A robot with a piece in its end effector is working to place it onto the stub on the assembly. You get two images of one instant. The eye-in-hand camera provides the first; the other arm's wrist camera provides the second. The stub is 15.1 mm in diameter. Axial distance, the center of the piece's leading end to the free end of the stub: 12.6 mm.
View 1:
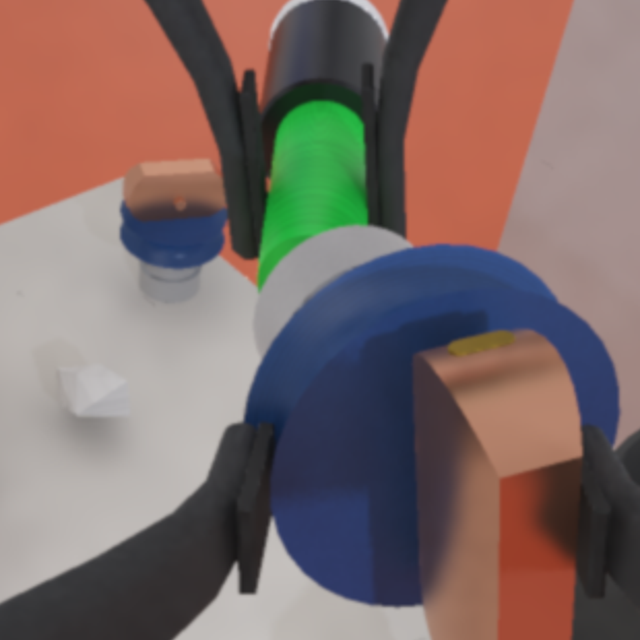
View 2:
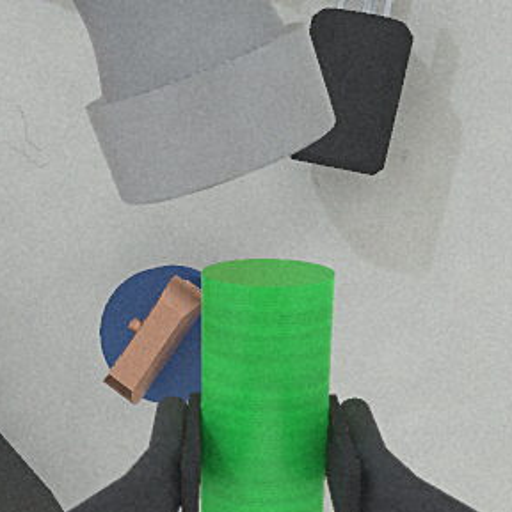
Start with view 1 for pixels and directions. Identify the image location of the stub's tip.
[312, 283]

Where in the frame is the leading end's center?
[344, 313]

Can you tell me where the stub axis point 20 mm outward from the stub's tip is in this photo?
[306, 368]

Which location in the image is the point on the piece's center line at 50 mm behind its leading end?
[515, 548]

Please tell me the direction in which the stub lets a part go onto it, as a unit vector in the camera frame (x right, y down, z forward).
[0.03, -0.63, 0.77]

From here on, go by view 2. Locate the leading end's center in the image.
[227, 160]

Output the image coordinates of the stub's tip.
[268, 271]

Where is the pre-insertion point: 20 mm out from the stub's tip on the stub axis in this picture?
[273, 87]

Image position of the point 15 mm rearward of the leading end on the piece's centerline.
[177, 19]

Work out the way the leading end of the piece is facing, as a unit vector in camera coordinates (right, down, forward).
[0.34, 0.86, 0.38]

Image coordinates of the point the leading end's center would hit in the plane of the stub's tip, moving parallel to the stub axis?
[226, 277]

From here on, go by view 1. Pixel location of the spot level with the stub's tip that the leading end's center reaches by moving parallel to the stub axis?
[345, 263]

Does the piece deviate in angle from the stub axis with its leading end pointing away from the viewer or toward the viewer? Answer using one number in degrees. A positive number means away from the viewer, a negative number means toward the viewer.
6

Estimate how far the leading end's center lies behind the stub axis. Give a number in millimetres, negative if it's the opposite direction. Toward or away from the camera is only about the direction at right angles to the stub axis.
-3.5

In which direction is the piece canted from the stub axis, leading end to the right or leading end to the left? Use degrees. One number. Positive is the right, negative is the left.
-20

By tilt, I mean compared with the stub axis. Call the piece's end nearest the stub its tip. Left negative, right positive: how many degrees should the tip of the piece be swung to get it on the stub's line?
20°
